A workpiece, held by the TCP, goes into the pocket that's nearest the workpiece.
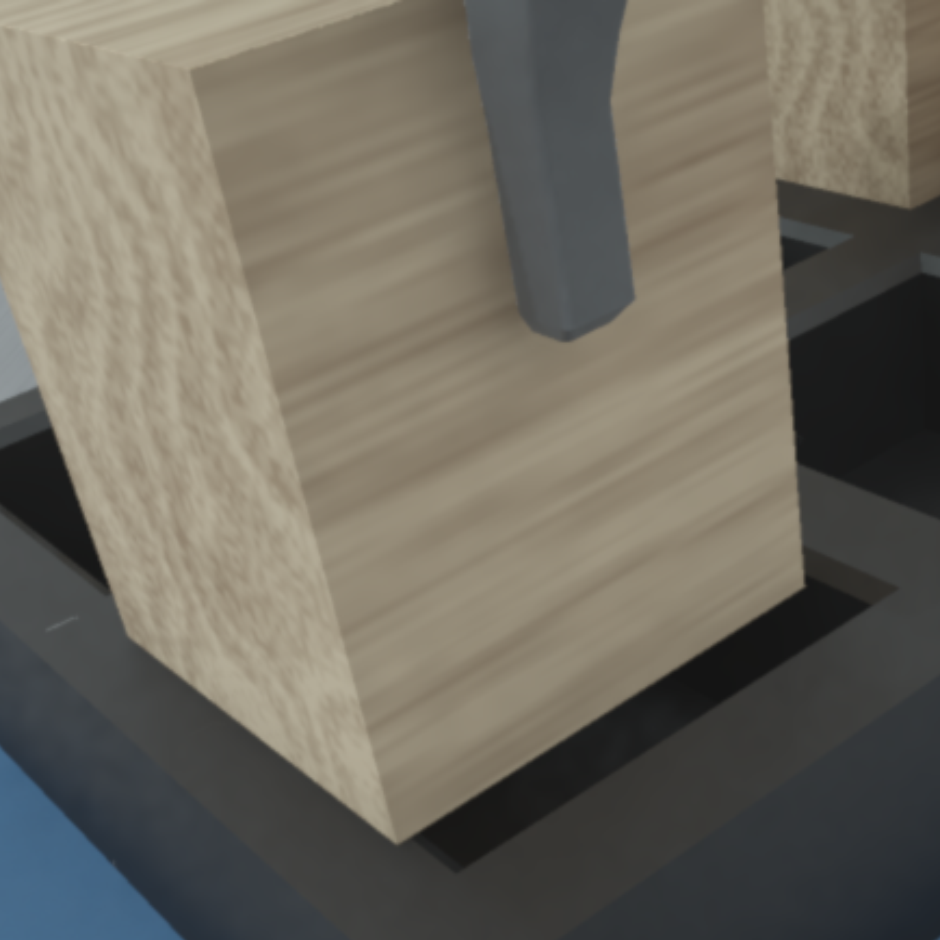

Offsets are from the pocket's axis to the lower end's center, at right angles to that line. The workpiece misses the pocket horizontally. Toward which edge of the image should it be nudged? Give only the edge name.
right
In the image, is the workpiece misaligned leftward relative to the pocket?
Yes
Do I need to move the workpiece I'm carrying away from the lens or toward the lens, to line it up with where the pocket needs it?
I need to move it toward the lens.
